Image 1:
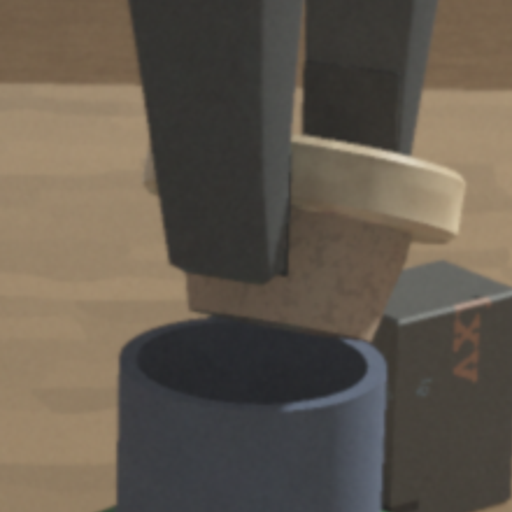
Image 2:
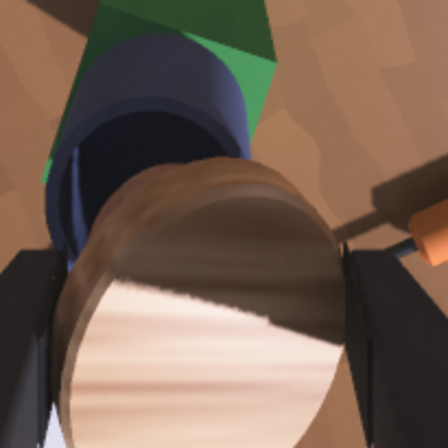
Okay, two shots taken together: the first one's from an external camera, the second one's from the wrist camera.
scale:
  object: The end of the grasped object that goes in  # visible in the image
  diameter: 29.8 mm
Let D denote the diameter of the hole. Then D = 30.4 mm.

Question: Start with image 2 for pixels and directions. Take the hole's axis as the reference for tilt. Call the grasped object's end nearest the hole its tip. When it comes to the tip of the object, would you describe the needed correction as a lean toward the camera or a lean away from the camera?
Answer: Toward
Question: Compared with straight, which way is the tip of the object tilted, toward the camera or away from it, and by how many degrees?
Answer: Away from the camera, 3°
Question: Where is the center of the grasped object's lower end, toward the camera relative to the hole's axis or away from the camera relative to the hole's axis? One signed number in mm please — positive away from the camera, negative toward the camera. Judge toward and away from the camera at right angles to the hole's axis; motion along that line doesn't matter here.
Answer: 2.8
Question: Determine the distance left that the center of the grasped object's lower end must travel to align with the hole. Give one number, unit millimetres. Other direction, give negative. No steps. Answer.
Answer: 2.1
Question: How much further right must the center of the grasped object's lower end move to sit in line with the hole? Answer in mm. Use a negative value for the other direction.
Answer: -2.1
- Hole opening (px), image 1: (251, 361)
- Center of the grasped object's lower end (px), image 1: (279, 325)
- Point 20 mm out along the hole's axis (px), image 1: (256, 217)
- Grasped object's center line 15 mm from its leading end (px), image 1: (297, 213)
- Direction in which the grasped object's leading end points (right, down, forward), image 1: [-0.18, 0.98, -0.09]
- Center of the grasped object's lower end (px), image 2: (158, 241)
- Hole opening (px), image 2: (149, 202)
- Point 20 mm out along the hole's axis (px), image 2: (139, 295)
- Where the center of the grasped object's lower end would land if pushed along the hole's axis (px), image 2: (160, 220)
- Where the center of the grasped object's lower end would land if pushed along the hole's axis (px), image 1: (277, 361)
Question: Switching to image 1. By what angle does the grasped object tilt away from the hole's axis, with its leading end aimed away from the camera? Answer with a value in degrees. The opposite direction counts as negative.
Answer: -22
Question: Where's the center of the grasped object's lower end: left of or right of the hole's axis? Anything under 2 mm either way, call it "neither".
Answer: Right
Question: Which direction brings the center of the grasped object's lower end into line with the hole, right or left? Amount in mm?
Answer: Left, 3.4 mm
